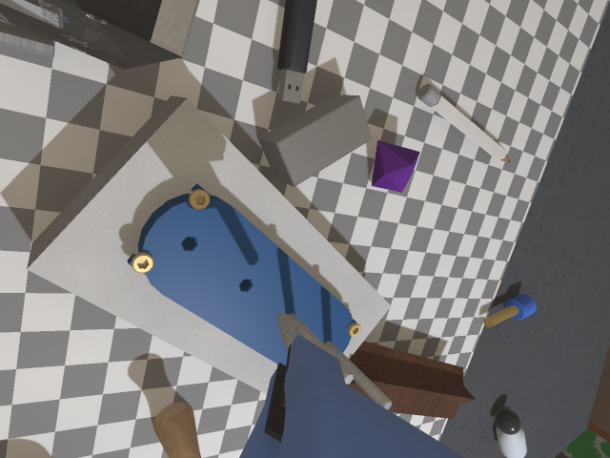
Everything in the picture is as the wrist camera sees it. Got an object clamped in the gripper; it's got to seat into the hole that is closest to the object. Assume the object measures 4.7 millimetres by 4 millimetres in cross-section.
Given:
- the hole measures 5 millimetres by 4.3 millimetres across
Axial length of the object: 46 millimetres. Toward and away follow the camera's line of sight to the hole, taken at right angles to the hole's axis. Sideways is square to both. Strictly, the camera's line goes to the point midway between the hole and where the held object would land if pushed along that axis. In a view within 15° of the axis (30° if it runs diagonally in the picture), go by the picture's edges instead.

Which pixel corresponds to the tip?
[282, 318]

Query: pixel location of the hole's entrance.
[246, 285]

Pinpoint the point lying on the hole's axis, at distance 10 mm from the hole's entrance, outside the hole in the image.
[256, 297]

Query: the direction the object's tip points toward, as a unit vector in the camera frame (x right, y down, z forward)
[-0.22, -0.20, 0.96]

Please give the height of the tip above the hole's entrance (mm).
18.8 mm

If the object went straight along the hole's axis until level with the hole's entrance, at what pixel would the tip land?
[260, 294]

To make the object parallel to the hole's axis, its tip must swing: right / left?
Left

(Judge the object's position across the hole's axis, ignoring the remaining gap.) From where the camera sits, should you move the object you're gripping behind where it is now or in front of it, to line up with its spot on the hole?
In front

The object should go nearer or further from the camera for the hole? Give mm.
Nearer, 7.6 mm.

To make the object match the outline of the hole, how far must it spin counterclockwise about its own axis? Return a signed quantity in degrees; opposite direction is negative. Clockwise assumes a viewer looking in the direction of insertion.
11.4

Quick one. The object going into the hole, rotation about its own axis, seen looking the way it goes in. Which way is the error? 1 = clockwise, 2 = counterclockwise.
1

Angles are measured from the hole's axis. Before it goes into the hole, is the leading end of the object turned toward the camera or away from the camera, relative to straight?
away

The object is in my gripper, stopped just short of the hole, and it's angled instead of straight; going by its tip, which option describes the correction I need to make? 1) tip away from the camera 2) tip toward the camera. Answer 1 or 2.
2
